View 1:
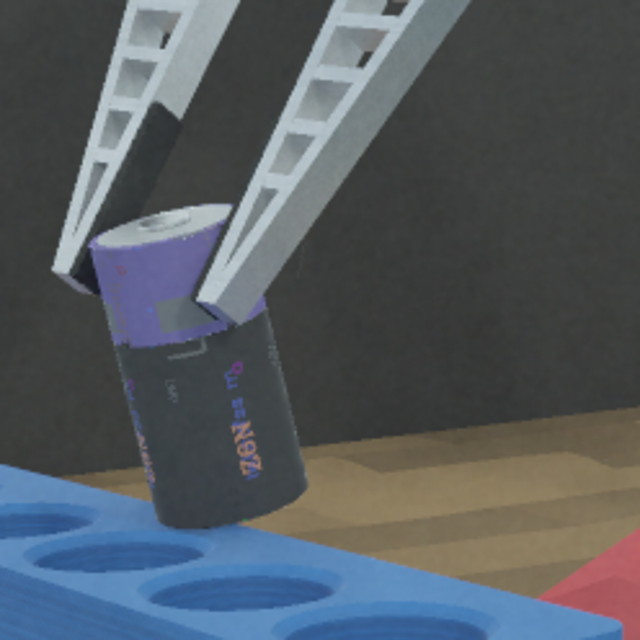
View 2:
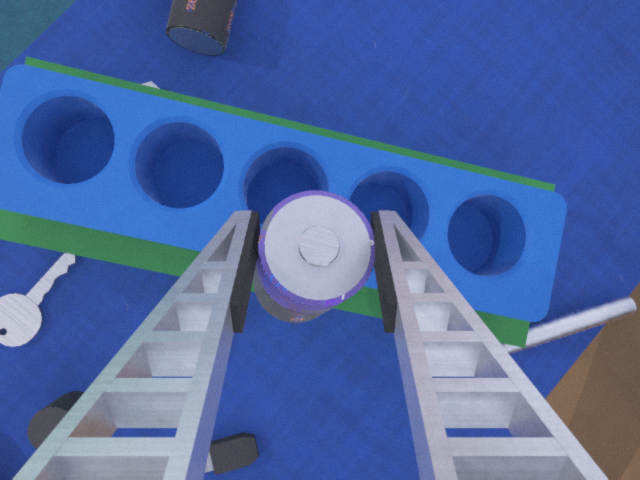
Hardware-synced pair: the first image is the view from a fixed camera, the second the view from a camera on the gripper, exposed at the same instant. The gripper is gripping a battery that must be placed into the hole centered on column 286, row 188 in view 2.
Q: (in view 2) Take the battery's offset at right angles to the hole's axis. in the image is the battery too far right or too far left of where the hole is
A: too far right
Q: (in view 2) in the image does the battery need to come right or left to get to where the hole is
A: left
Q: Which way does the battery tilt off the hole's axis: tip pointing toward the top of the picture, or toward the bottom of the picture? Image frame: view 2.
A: Down
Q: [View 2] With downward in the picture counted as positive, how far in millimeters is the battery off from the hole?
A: +37.1 mm
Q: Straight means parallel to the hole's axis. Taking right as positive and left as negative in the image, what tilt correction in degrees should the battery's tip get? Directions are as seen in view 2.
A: 3°
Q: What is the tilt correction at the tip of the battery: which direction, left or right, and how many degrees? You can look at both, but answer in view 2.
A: Right, 3°
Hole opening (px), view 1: (118, 550)
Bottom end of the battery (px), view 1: (232, 501)
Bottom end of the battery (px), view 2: (295, 280)
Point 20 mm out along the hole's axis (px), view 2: (288, 180)
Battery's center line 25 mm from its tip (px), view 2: (302, 269)
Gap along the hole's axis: 0.0033 m
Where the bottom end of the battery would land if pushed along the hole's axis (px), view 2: (294, 280)
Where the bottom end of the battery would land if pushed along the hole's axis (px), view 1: (233, 517)
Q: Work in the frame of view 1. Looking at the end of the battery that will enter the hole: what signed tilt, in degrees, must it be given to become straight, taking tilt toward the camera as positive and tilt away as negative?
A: 6°
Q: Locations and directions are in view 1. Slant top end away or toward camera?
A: away
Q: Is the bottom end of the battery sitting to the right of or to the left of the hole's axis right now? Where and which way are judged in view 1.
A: Right
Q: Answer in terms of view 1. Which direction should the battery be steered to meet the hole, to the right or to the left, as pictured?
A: It should be steered to the left.
